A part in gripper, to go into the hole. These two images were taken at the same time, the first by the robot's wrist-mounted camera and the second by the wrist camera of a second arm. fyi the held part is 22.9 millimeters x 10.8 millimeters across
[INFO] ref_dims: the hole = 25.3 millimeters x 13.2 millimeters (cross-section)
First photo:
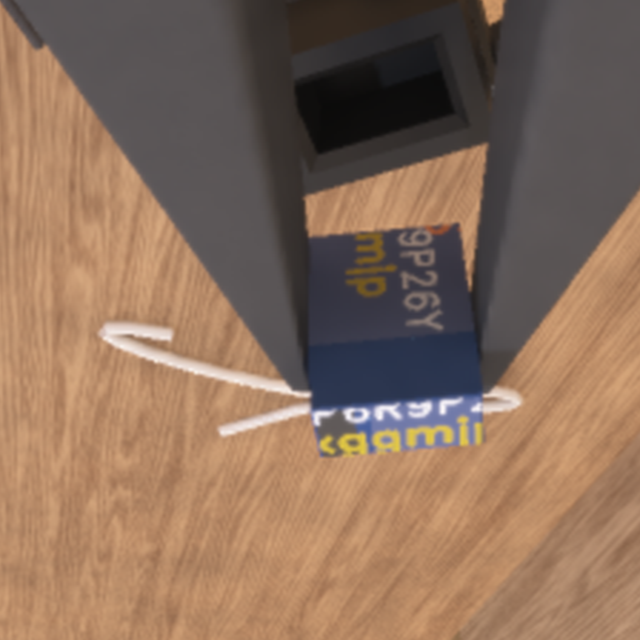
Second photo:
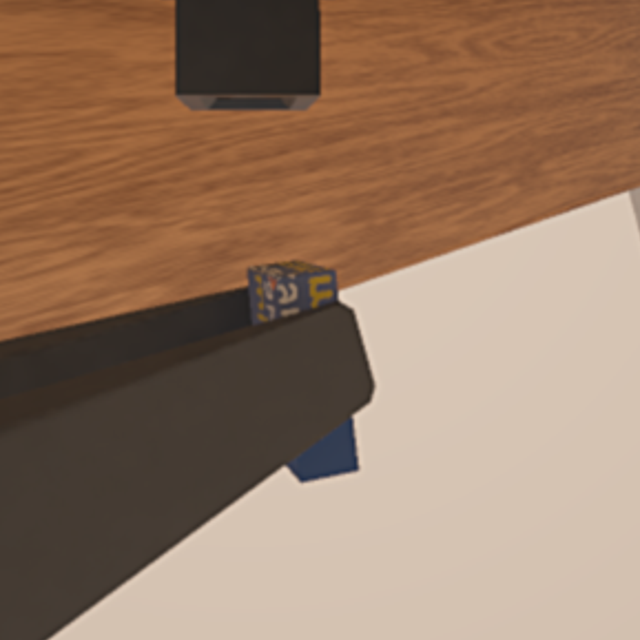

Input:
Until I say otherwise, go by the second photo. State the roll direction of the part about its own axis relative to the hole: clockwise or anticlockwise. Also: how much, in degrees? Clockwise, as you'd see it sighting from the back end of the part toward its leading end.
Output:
13.9° clockwise
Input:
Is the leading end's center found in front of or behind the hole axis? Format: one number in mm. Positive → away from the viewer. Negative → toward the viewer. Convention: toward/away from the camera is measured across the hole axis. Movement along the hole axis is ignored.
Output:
0.4
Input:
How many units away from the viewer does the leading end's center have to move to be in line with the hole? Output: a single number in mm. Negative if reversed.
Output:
-0.4
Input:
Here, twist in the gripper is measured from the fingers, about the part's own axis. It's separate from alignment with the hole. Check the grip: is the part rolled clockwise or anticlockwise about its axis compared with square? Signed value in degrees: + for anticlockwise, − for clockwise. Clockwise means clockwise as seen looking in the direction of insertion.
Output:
4.9
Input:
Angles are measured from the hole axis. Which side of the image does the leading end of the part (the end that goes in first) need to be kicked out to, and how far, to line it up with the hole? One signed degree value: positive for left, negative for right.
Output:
-6.1°
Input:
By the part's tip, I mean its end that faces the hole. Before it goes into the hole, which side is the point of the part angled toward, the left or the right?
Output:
It's angled toward the left.
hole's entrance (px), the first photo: [372, 107]
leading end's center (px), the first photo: [386, 255]
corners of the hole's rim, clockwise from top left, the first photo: [287, 94], [433, 48], [456, 120], [317, 161]
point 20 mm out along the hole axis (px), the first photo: [372, 174]
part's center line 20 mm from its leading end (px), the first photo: [393, 351]
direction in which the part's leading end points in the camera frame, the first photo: [-0.07, -0.82, 0.56]
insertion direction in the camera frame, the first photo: [-0.03, -0.77, 0.64]
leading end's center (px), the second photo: [288, 267]
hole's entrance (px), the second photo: [248, 104]
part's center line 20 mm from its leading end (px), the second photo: [300, 378]
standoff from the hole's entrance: 30.8 mm
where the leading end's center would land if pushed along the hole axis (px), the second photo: [286, 104]
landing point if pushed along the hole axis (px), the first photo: [385, 145]
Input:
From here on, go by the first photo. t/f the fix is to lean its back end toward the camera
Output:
true
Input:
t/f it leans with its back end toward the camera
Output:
false
